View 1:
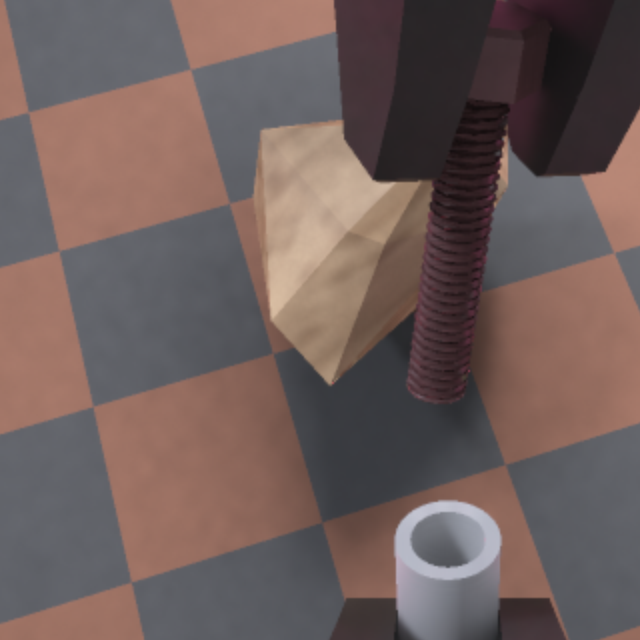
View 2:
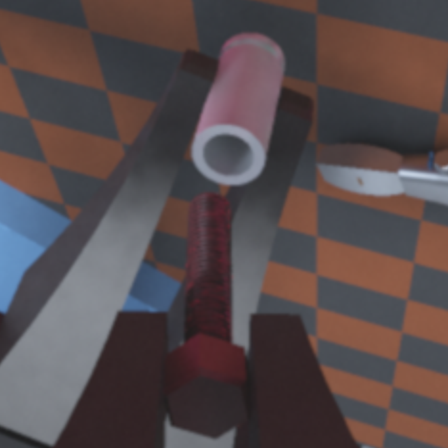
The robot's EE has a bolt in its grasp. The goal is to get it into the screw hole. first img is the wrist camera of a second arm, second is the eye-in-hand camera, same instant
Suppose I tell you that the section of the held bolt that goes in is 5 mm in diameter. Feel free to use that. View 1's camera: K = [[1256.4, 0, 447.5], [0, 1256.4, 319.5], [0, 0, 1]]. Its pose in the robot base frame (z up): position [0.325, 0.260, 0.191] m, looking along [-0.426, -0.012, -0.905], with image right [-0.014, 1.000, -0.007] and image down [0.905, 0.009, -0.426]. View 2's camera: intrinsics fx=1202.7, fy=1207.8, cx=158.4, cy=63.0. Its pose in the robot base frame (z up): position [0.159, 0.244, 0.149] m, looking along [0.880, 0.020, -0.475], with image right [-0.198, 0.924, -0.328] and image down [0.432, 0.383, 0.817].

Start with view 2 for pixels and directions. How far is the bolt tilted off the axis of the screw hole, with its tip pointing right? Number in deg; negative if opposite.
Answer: -8
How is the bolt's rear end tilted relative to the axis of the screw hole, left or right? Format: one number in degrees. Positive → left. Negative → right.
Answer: -8
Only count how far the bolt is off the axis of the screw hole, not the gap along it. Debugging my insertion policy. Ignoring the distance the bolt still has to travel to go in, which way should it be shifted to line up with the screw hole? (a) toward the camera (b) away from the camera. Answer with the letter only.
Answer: b
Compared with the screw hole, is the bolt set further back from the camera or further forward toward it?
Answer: Further forward
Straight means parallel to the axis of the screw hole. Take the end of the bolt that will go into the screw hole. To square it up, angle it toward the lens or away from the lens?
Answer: Toward the lens
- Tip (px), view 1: [436, 388]
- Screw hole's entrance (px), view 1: [447, 538]
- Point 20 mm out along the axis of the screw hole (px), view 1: [447, 360]
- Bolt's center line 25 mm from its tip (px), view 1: [477, 99]
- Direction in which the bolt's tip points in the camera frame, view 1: [-0.12, 0.86, 0.50]
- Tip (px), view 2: [209, 208]
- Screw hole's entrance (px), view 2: [228, 155]
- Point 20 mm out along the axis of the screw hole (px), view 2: [201, 260]
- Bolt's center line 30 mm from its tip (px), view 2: [207, 396]
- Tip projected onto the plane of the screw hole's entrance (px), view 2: [229, 135]
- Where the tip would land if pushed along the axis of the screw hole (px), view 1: [437, 514]
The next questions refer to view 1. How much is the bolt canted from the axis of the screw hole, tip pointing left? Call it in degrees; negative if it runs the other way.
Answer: +7
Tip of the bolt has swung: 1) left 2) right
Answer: 1
